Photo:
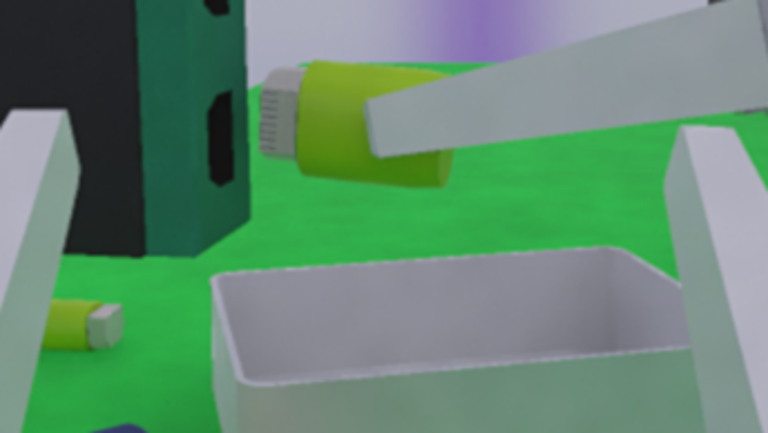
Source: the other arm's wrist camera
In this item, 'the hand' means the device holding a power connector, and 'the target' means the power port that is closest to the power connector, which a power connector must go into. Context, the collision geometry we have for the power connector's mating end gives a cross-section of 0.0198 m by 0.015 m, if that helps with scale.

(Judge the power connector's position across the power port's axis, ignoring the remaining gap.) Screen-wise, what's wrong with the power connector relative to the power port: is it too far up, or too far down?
It's too far up on the screen.

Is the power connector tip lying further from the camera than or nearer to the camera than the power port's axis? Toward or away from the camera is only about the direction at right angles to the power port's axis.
further

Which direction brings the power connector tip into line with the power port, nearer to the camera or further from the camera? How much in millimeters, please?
8.9 mm nearer

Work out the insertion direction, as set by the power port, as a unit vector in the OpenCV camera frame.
[-0.98, -0.02, 0.22]

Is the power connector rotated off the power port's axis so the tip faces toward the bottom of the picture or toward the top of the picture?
up

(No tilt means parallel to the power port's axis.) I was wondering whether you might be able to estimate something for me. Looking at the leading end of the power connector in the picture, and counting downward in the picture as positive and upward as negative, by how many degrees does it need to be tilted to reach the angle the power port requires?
+4°

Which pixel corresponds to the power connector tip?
[270, 113]

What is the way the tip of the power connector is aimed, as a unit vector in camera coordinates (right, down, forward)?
[-0.97, -0.10, 0.21]

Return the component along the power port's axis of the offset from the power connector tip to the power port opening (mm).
8.0

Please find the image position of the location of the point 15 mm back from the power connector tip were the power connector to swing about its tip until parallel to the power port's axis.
[336, 115]

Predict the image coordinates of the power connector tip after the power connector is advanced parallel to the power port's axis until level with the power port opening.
[235, 113]
